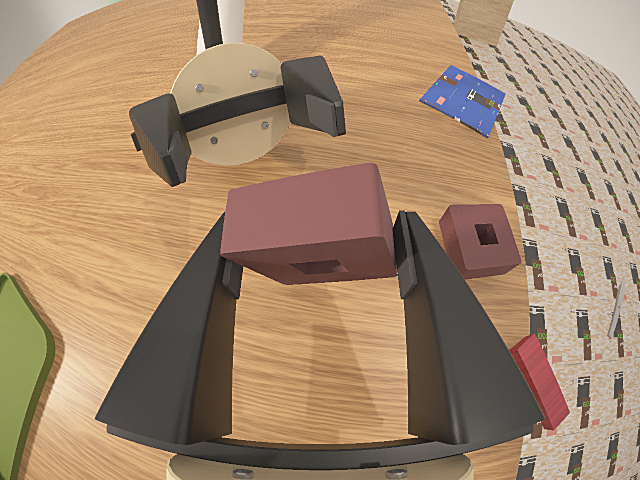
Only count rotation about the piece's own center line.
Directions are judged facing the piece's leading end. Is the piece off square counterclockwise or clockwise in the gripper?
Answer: clockwise
